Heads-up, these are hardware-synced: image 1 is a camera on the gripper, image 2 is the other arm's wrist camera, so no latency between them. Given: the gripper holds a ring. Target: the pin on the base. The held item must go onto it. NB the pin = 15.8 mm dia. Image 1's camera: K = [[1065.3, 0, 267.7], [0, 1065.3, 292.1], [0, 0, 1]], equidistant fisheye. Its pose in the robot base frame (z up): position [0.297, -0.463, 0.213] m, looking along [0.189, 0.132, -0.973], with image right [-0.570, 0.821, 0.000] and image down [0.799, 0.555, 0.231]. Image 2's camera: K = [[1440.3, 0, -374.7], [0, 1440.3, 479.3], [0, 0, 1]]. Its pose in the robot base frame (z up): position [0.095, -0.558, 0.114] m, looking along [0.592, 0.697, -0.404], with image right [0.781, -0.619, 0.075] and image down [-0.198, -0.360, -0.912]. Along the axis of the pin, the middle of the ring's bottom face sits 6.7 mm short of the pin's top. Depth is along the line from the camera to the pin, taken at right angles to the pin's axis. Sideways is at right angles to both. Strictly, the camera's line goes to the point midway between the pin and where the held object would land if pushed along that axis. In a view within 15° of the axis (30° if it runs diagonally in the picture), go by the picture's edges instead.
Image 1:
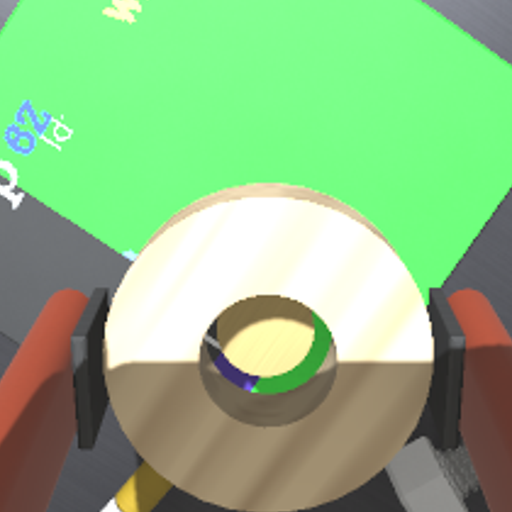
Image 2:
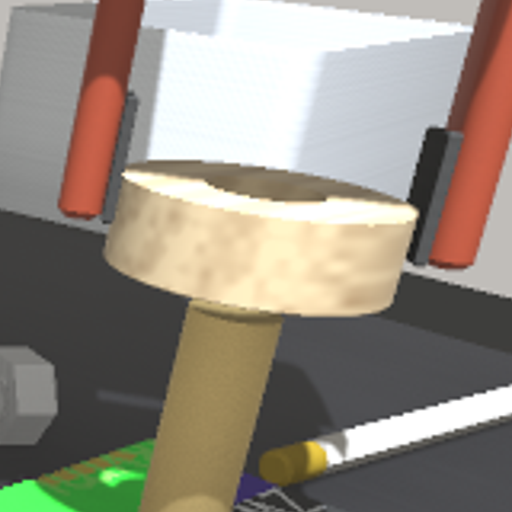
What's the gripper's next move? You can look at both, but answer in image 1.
It's lined up and straight, so push it straight on.
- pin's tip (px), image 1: [265, 330]
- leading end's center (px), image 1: [268, 333]
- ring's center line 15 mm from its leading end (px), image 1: [268, 362]
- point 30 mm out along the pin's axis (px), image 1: [264, 389]
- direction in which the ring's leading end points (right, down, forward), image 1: [0.00, -0.23, 0.97]
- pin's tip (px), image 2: [235, 310]
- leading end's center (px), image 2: [243, 275]
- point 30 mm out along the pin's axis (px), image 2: [279, 139]
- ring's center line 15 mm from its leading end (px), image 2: [265, 189]
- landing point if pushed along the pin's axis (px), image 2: [233, 312]
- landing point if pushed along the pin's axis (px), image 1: [268, 322]

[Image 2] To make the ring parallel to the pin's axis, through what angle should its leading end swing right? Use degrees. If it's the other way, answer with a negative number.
0
